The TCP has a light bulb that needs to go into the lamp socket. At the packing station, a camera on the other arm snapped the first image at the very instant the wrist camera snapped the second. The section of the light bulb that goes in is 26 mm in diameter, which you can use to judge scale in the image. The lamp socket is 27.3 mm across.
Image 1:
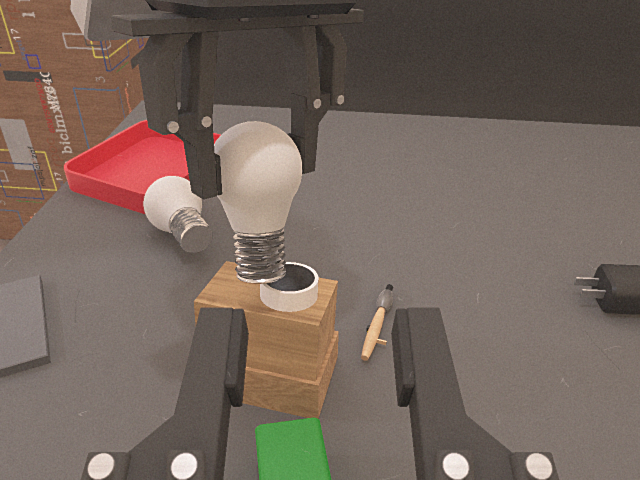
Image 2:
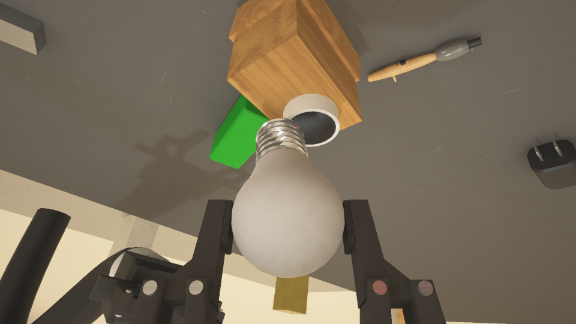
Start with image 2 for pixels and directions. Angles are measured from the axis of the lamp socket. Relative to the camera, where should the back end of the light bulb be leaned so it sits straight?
Away from the camera
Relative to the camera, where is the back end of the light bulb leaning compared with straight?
Toward the camera
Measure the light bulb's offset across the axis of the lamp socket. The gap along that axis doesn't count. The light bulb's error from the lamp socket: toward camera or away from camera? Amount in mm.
Toward camera, 1.9 mm.
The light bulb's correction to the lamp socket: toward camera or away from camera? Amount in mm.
Away from camera, 1.9 mm.
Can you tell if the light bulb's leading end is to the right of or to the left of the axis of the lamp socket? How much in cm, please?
Left, 1.71 cm
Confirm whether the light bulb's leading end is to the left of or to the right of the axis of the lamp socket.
Left
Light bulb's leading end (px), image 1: [261, 275]
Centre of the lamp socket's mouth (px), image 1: [289, 277]
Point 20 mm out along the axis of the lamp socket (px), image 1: [290, 244]
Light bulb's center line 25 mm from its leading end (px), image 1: [258, 228]
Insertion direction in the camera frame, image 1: [-0.05, 0.88, 0.48]
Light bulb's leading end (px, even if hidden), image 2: [279, 136]
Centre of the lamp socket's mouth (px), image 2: [311, 129]
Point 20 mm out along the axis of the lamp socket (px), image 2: [312, 158]
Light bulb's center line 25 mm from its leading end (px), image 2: [282, 168]
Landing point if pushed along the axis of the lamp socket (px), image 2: [280, 127]
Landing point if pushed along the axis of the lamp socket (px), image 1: [261, 286]
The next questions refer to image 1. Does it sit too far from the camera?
No.
